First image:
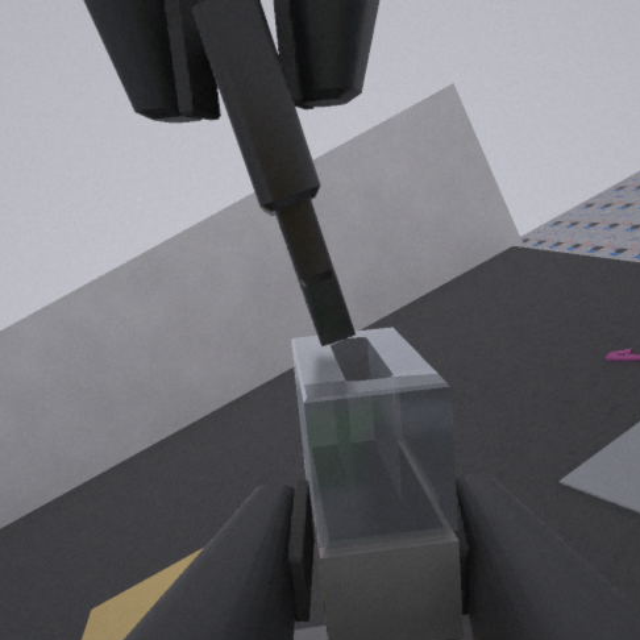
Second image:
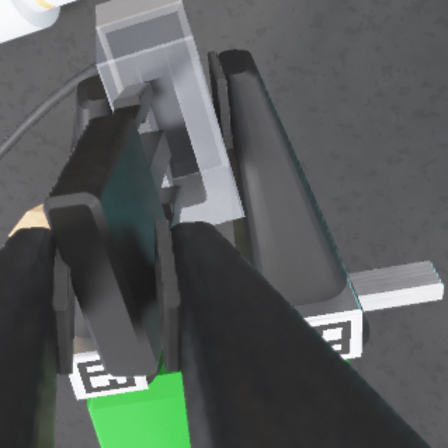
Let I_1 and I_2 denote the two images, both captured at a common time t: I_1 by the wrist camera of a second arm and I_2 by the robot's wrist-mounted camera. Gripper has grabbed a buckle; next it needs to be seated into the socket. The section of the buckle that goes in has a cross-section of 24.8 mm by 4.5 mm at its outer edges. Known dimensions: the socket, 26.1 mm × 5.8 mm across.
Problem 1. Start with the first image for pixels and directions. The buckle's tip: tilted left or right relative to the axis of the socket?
right
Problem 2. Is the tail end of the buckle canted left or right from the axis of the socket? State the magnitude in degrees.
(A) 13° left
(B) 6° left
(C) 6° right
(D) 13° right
A
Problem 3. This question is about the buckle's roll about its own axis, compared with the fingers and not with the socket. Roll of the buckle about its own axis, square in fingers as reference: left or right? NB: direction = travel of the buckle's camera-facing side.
right
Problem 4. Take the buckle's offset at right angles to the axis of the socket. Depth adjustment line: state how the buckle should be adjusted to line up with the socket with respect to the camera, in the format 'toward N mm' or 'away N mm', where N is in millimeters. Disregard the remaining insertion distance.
toward 2.9 mm
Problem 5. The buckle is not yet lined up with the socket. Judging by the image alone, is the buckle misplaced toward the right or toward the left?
Toward the left
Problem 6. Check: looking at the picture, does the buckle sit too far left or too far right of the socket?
Too far left
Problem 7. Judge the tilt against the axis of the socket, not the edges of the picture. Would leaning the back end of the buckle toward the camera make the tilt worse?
No
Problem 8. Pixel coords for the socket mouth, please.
(357, 356)
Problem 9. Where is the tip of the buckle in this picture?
(332, 329)
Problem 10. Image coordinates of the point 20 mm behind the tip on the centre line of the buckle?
(284, 186)
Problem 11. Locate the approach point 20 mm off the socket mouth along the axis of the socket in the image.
(344, 204)
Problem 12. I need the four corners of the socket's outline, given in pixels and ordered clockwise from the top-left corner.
(327, 340), (365, 336), (395, 377), (346, 382)
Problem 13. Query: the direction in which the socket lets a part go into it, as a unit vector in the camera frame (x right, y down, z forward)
[0.09, 0.96, 0.27]
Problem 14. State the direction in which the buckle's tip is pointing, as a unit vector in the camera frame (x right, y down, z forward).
[0.32, 0.92, 0.23]
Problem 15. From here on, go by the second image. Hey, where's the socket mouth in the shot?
(174, 145)
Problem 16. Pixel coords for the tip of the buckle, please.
(155, 143)
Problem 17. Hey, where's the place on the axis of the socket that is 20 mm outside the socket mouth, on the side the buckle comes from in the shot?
(185, 206)
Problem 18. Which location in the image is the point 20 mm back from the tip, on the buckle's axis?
(132, 206)
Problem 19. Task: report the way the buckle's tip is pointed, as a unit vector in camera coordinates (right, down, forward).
[0.26, -0.45, 0.85]
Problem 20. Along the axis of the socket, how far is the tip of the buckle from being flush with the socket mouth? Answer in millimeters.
3.5 mm
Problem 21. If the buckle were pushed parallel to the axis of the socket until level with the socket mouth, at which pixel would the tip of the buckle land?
(153, 134)
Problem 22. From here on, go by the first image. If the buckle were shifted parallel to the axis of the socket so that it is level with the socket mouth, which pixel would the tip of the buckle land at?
(334, 353)
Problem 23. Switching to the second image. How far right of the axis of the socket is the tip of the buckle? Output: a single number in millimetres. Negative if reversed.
-3.1
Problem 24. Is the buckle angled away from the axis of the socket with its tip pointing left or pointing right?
right
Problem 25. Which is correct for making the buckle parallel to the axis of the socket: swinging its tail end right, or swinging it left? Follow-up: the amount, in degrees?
13° right
